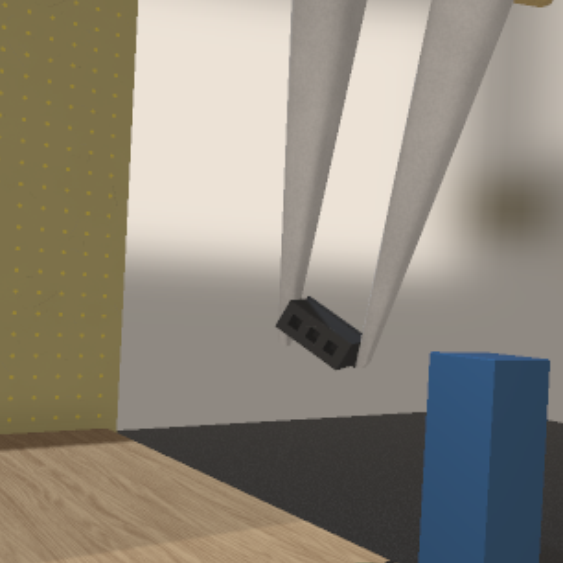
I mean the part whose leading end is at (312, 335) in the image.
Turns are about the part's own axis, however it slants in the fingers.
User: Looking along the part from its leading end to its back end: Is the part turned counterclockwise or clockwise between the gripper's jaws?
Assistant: clockwise
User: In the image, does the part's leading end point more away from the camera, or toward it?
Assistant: toward
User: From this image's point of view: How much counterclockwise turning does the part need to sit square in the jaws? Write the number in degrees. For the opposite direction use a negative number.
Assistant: 19.1
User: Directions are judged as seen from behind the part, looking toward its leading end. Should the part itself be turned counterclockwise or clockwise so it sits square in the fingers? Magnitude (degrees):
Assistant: clockwise, 19.1°
